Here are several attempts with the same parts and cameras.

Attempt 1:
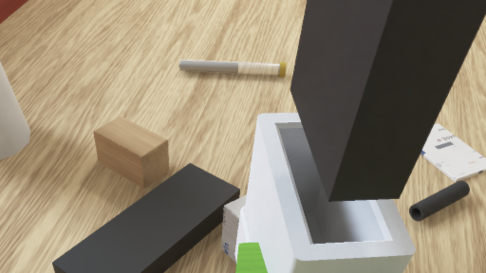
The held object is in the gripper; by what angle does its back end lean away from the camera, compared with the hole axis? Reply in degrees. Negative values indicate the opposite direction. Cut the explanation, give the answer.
0

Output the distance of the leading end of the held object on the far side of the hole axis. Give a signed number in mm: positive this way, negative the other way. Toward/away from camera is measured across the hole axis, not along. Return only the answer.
0.0
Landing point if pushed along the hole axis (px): (328, 176)
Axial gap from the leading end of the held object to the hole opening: 12.0 mm

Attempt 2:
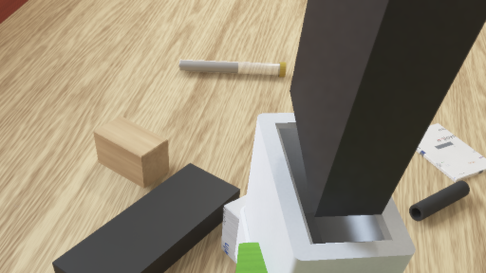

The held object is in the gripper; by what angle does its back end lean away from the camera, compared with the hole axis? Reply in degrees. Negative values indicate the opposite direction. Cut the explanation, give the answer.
-8

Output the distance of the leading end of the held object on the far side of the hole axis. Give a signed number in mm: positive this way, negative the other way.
+2.9
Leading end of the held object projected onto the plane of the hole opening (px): (326, 168)
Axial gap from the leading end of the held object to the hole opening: 6.7 mm

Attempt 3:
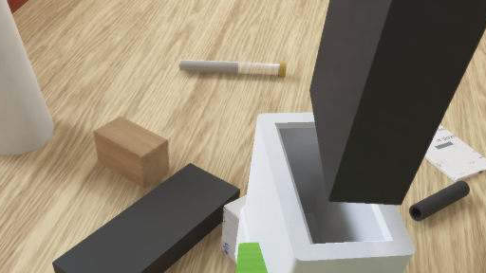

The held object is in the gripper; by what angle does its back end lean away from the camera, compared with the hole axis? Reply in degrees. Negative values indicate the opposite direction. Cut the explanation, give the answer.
0
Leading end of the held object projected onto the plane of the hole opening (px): (338, 178)
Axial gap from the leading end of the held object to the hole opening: 12.0 mm

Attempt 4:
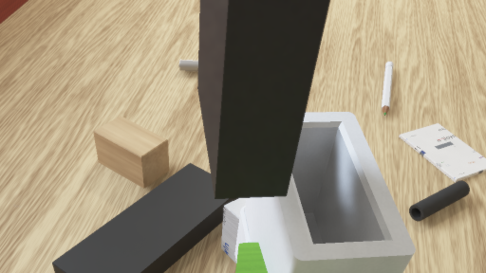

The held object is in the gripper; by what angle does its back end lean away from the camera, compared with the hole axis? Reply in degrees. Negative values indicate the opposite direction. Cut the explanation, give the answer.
0
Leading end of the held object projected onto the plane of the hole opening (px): (234, 169)
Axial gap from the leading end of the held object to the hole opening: 10.2 mm

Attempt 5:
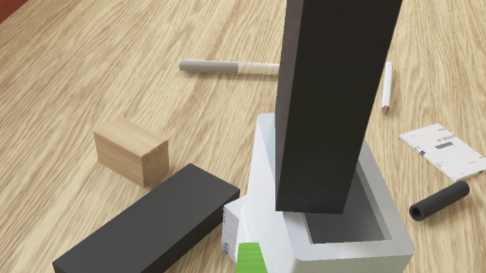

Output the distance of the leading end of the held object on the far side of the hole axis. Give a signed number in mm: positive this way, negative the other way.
+4.3
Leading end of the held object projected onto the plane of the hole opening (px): (304, 160)
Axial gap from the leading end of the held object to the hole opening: 0.8 mm

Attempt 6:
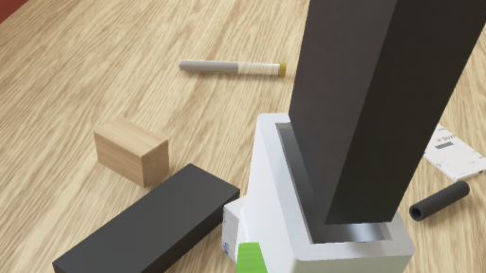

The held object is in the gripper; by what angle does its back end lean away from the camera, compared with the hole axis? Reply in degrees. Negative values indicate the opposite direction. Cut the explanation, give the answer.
0

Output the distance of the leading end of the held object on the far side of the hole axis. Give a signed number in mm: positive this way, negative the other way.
+0.4
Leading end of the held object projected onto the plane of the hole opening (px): (331, 175)
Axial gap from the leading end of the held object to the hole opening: 4.0 mm

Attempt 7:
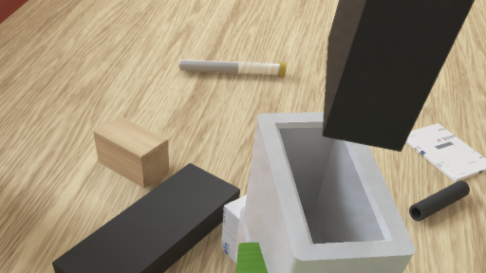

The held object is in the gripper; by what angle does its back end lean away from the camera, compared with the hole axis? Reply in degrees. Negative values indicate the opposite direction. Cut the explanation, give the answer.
+2

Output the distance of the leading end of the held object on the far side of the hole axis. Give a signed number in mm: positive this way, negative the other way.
+2.8
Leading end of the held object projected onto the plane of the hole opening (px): (334, 170)
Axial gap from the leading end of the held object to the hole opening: 25.4 mm

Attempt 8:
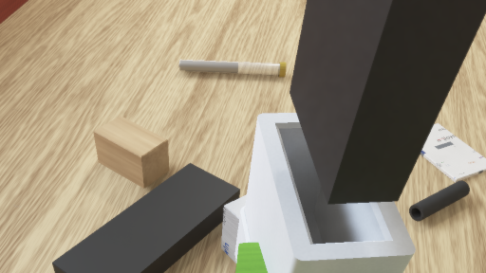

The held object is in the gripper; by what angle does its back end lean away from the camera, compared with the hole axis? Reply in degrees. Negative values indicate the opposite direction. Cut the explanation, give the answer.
0

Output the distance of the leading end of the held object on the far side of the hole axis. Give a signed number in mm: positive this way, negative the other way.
0.0
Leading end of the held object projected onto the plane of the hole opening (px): (328, 176)
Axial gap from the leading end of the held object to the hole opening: 11.2 mm
